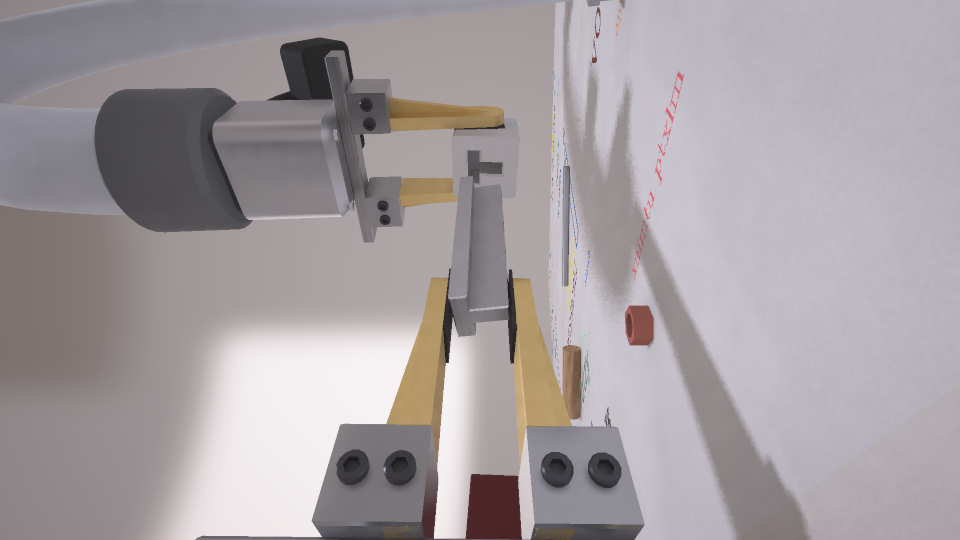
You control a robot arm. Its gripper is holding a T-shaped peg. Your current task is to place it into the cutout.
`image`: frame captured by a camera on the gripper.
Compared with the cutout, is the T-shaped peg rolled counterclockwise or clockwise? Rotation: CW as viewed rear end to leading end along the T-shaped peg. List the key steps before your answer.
Across its leading end, its midline runs from [464, 194] to [500, 189]
Matched to the cutout, that would run from [464, 191] to [500, 192]
So it's rolled about 8° counterclockwise
=> counterclockwise
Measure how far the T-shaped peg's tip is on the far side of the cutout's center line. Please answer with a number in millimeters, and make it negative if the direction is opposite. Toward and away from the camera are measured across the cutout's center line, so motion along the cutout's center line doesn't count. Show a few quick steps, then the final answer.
Leading end at [482, 191], cutout at [484, 168]
Gap along the axis ≈ 26.3 mm
Pushed straight in, it lands at [485, 164]
Its miss has a component of 4.3 px towards the camera
Scale that way ≈ 2.05 px/mm
Offset = 4.3 / 2.05 = 2.1 mm
=> -2.1
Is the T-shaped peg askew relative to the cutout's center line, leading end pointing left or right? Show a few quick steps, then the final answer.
Leading end at [482, 191]
50 mm back along its center line: [481, 269]
If it were straight, that would be at [472, 268]
The difference has a component of 8.7 px right
At about 3.22 px/mm, that's 8.7 / 3.22 = 2.7 mm
Its rear end leans asin(2.7 / 50) = 3° that way, so its leading end points left
=> left
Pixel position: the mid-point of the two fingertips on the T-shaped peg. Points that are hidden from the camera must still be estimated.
[480, 286]
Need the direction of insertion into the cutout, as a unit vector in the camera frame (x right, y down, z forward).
[0.06, -0.63, 0.78]
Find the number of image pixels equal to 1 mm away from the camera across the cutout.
2.0
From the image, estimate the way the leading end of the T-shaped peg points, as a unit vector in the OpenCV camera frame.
[0.01, -0.63, 0.78]
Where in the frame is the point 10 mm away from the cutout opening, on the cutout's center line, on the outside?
[483, 178]
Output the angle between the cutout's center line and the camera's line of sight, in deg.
25°
